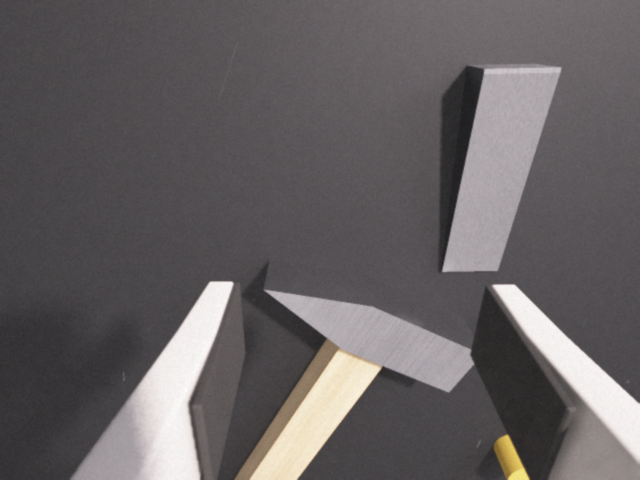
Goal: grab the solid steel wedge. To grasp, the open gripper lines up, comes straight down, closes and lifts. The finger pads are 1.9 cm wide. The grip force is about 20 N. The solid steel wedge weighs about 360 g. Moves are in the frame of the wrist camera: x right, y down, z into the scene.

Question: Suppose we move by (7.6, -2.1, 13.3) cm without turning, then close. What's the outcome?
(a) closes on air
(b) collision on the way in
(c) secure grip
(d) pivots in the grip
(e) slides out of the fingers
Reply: c

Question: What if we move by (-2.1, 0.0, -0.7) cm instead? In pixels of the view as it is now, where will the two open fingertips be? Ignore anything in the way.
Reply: (132, 325) and (385, 327)

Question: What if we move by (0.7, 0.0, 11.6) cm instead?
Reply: (300, 274) and (403, 275)
